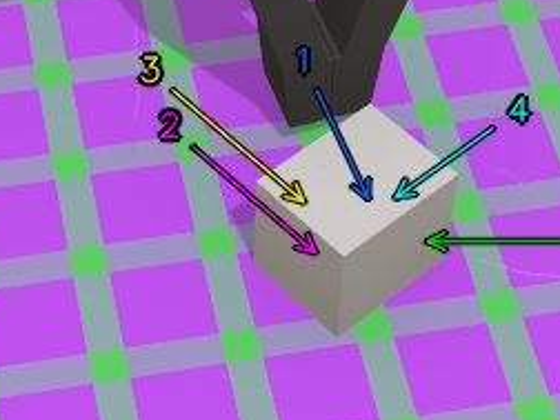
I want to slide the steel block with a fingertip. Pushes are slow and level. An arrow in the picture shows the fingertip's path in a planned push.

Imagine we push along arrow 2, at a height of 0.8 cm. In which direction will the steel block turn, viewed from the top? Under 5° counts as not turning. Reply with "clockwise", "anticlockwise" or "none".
anticlockwise
